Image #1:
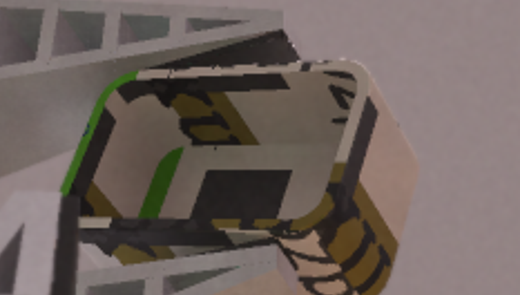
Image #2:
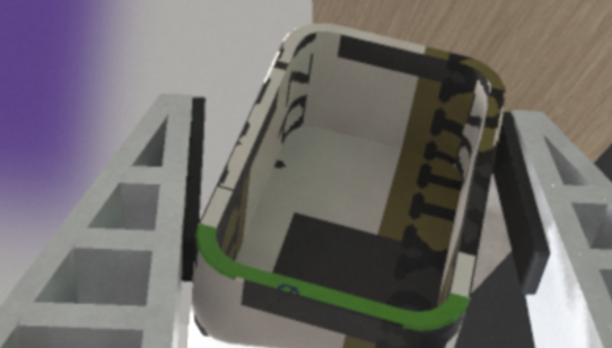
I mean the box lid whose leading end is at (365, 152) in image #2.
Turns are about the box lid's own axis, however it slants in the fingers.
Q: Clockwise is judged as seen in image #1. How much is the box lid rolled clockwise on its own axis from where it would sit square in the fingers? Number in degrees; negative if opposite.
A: 16
